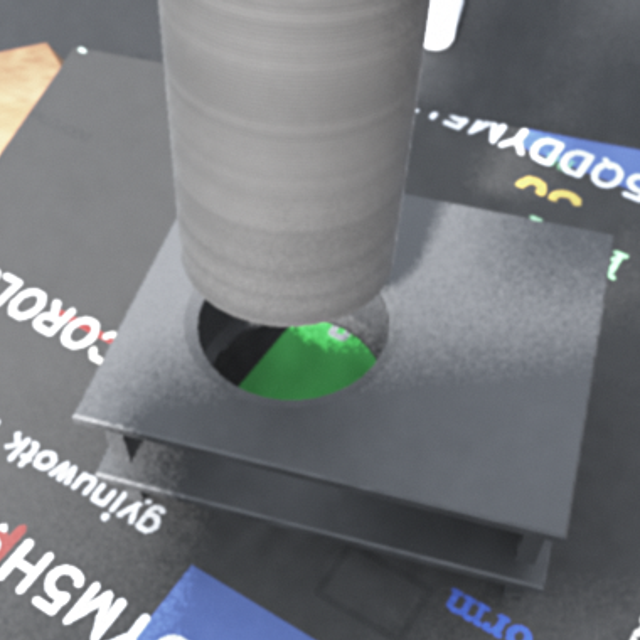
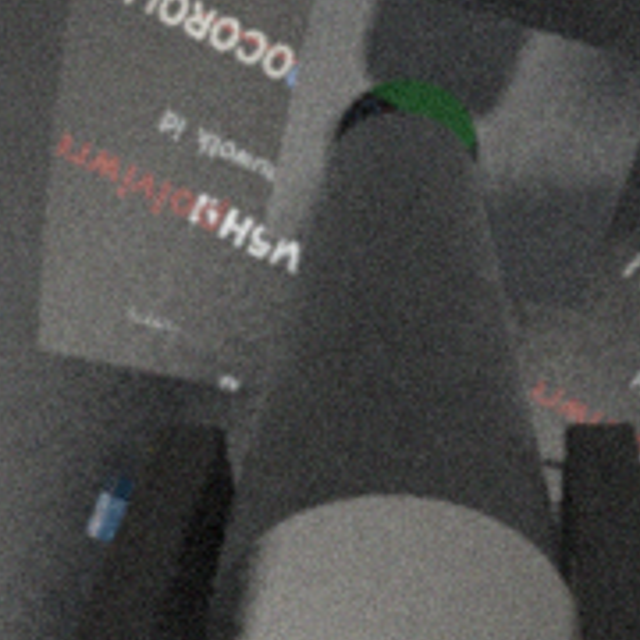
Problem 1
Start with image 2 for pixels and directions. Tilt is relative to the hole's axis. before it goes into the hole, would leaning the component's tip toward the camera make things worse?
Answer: no

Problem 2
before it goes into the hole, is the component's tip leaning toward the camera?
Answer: no

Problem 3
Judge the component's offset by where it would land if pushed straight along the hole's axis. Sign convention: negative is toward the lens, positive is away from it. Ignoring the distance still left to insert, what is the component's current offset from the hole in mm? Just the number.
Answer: 2.1

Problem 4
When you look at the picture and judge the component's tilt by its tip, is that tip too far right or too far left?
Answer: The tip is too far left.

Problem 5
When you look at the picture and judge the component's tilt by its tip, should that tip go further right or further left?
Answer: The tip should go further right.

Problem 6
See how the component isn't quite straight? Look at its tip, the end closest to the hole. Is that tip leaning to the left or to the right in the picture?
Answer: Left
